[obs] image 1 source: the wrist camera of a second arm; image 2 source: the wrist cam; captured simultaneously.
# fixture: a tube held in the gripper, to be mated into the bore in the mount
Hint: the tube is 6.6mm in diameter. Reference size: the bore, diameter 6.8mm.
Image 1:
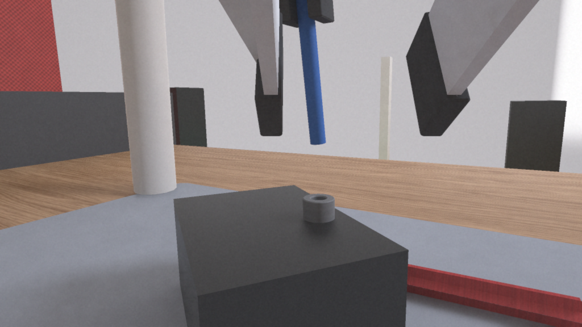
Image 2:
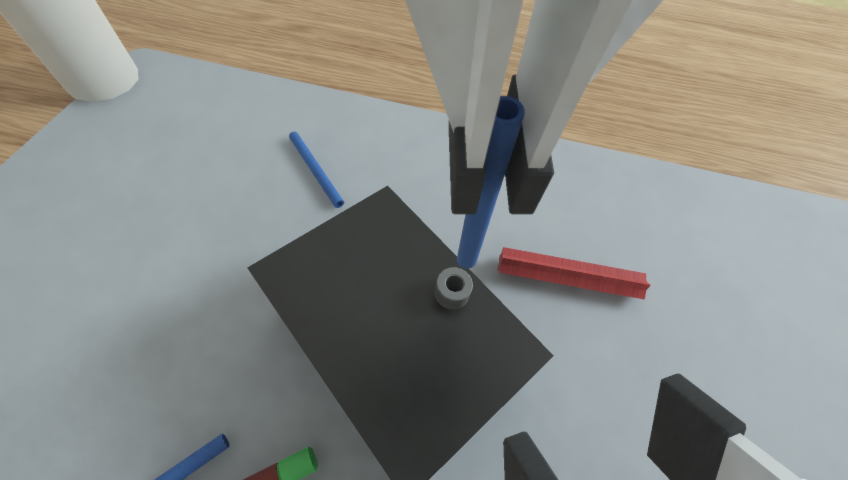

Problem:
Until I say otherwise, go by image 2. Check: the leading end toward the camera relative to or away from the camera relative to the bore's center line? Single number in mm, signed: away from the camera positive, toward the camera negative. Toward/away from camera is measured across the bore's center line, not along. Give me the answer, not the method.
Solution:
-2.7
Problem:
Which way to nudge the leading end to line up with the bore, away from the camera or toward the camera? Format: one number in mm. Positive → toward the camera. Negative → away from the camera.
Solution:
-2.7
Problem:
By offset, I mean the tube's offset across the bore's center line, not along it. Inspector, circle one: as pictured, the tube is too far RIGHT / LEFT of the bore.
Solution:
Right
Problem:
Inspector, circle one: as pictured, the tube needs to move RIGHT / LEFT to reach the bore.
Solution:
Left
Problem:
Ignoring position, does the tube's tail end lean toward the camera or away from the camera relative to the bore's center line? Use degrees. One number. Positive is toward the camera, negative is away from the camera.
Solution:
7
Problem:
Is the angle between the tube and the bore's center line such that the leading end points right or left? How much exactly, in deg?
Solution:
1 degree right
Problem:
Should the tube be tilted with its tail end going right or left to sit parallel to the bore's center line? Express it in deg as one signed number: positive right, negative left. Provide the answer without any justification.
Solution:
1
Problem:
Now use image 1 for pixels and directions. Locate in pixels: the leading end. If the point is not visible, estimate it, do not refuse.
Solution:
(318, 143)
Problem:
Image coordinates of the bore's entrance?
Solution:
(318, 197)
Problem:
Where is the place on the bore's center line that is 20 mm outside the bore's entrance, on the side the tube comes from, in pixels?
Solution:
(318, 152)
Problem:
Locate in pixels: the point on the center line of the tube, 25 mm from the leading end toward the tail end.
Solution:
(312, 82)
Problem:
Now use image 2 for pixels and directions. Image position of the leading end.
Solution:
(466, 259)
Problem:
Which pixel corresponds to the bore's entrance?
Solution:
(454, 283)
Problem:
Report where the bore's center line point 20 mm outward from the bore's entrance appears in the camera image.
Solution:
(462, 257)
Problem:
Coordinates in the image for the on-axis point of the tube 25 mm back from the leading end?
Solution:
(476, 223)
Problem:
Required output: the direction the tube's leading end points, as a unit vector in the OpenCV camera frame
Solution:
[0.00, 0.43, 0.90]
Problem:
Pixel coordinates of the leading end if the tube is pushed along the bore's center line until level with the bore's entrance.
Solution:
(456, 290)
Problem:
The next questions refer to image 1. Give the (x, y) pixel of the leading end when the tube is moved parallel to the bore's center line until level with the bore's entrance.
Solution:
(318, 199)
